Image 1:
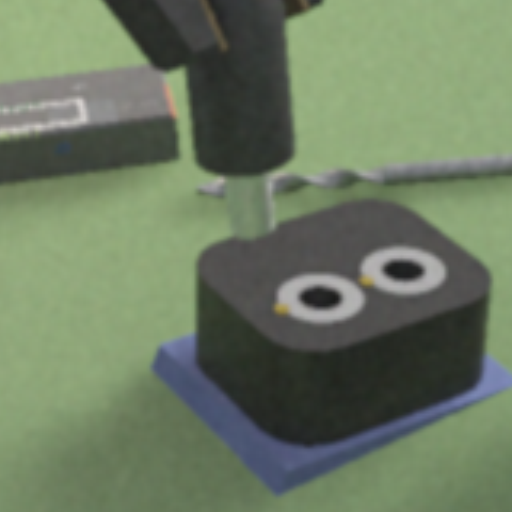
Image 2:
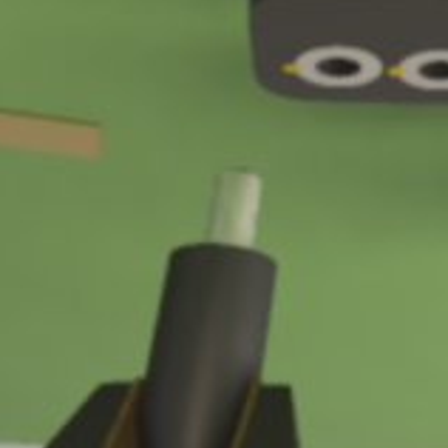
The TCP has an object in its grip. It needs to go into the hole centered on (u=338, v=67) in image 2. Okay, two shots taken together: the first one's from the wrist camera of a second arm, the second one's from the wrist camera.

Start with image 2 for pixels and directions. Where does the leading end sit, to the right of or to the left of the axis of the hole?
Left
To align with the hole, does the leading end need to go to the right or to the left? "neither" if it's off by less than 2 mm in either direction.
Right
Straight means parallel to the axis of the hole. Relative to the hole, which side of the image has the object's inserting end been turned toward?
Right
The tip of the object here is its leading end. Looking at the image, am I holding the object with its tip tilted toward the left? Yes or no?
No
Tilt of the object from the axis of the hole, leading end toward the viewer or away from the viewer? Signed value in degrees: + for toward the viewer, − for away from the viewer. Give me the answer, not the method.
-3
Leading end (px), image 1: (252, 232)
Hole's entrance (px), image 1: (320, 298)
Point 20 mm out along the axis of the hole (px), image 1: (326, 161)
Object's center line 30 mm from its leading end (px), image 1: (231, 7)
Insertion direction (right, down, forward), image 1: [-0.06, 0.88, 0.47]
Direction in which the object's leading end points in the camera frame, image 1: [0.05, 0.88, 0.47]
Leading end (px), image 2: (239, 174)
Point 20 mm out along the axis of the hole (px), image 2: (334, 218)
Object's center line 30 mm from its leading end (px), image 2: (194, 434)
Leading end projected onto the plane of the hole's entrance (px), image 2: (246, 69)
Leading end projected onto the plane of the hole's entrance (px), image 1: (250, 329)
